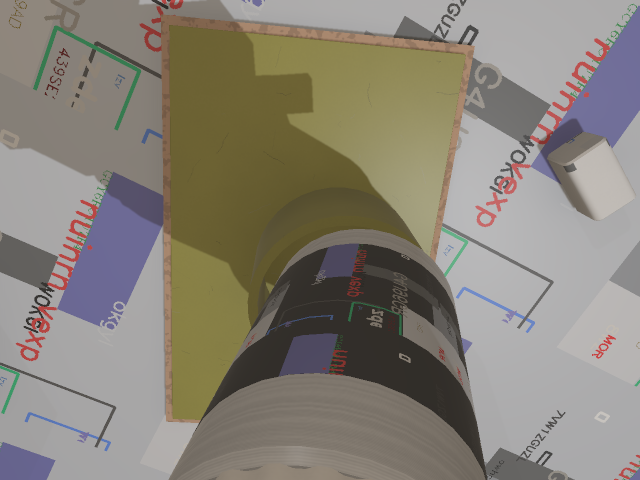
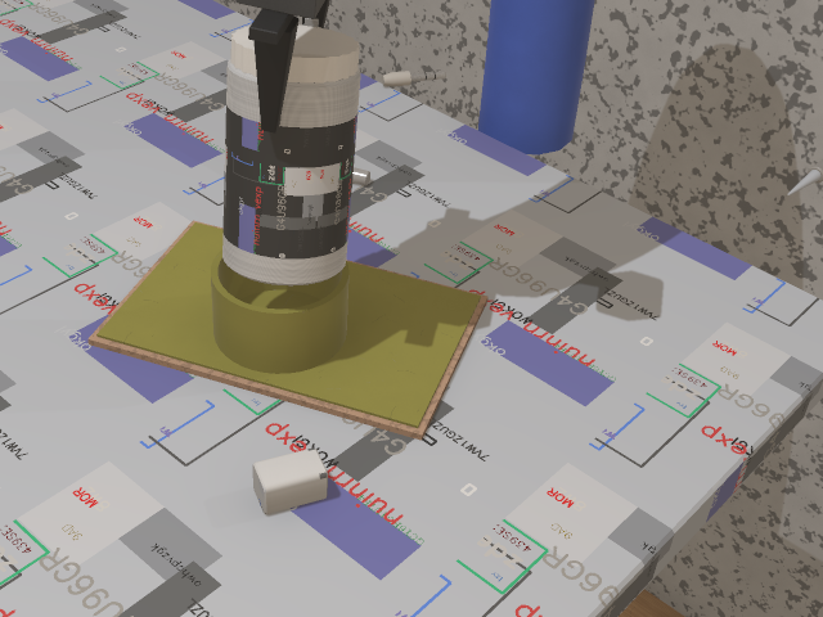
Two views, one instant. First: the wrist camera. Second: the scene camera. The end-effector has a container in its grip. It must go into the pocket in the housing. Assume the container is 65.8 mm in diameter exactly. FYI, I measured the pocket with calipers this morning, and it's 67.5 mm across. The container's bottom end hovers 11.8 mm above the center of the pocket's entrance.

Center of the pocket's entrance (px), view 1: (344, 307)
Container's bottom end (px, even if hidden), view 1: (362, 311)
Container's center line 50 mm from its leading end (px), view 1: (348, 398)
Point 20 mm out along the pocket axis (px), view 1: (349, 333)
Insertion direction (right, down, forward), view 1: [-0.04, -0.35, 0.94]
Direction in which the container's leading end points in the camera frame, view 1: [0.16, -0.36, 0.92]
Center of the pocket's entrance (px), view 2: (280, 270)
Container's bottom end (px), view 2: (284, 259)
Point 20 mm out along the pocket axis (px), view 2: (280, 240)
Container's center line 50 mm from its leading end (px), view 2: (289, 172)
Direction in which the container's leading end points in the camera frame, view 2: [-0.10, 0.89, 0.45]
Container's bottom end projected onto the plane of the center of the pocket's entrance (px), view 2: (284, 277)
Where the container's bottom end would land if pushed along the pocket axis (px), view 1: (358, 297)

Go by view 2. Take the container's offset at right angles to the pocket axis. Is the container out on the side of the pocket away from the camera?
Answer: No

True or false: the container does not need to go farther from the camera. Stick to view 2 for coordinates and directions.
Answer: False

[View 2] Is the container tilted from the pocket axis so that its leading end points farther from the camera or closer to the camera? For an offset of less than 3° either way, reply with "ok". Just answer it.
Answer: Closer

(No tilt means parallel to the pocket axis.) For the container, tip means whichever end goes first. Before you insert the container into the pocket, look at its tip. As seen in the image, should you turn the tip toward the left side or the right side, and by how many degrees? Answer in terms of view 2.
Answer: The right side, 3 degrees

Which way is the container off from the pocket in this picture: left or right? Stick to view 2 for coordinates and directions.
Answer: right

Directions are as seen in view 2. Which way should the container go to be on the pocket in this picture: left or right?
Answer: left

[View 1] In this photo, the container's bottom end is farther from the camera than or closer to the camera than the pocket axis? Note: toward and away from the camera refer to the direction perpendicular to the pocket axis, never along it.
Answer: Closer

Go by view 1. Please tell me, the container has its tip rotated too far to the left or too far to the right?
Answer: Too far to the right.
